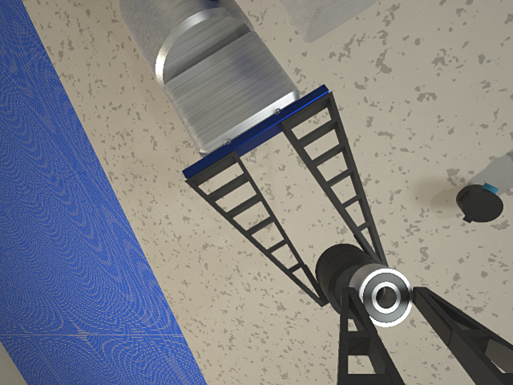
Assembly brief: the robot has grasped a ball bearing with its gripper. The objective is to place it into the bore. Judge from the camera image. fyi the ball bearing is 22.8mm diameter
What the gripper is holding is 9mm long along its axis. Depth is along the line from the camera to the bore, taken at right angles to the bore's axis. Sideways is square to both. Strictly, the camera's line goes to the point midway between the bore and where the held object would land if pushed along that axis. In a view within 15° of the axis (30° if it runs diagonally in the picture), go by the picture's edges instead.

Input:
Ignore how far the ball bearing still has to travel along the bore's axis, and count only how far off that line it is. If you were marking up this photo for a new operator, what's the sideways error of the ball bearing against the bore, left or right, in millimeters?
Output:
Right, 4 mm

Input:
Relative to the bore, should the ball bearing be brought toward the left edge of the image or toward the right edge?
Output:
It should be brought toward the left edge.

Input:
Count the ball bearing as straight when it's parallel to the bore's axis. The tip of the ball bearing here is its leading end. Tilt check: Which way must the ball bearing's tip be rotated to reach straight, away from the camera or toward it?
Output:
The tip must be rotated 5° toward the camera.

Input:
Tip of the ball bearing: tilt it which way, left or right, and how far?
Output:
10° to the right

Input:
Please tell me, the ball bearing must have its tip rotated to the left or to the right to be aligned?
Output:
To the right.

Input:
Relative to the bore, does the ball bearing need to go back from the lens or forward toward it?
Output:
Back from the lens, 5 mm.

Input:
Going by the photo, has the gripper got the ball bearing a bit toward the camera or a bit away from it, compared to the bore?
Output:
A bit toward the camera, 5 mm.
